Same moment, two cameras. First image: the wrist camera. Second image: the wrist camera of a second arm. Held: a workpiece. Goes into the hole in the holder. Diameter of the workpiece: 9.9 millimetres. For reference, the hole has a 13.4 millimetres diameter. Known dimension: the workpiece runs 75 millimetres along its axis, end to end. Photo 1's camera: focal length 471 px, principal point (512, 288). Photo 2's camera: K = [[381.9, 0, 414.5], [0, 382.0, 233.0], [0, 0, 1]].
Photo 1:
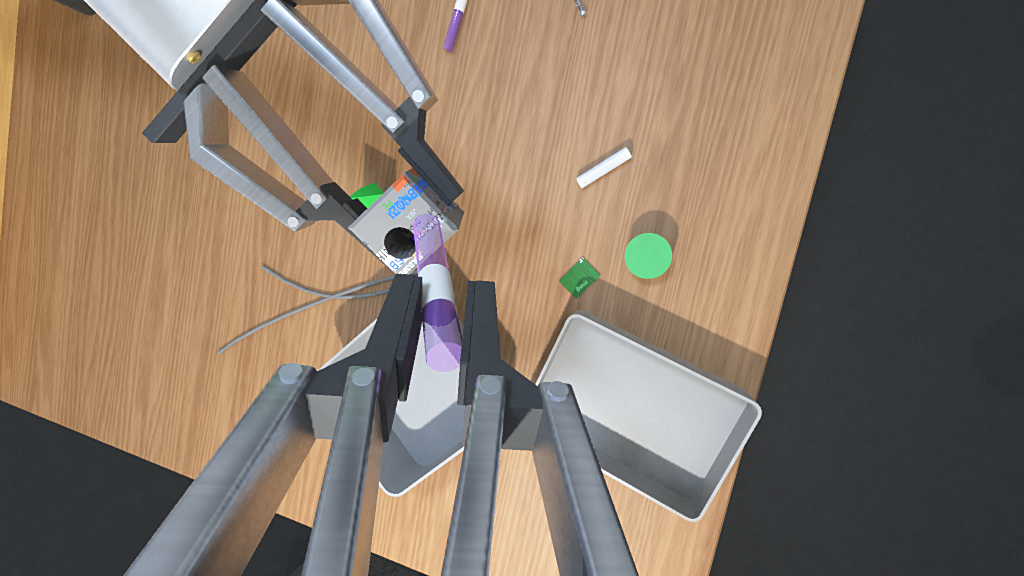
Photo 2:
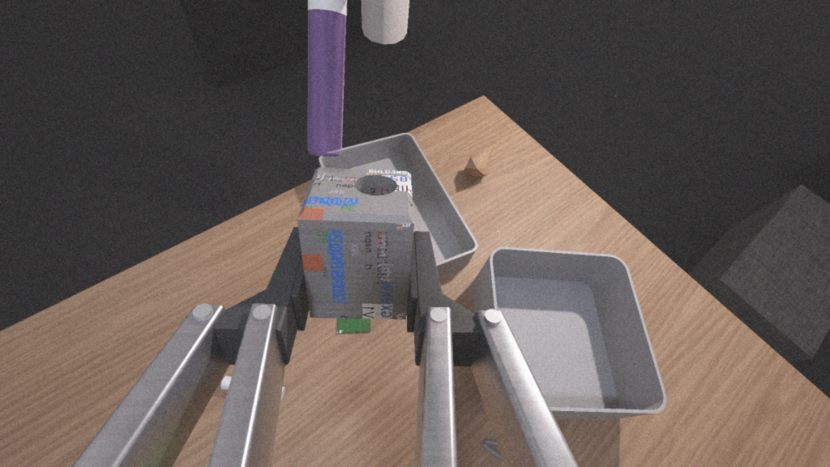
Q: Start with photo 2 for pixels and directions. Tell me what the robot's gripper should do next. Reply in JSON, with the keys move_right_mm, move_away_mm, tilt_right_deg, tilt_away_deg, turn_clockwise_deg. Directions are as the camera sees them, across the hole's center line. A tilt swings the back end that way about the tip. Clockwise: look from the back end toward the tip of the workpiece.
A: {"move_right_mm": 15.3, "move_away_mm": -2.5, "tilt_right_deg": -4, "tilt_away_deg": -18, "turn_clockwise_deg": 0}
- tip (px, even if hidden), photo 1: (426, 224)
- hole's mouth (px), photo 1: (400, 243)
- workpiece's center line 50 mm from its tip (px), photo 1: (437, 300)
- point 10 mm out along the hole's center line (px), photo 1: (395, 249)
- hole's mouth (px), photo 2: (376, 184)
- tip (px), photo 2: (324, 154)
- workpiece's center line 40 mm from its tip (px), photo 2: (327, 2)
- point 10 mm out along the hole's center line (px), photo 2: (376, 155)
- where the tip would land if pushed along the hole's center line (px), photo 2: (326, 181)
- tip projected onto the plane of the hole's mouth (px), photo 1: (429, 219)
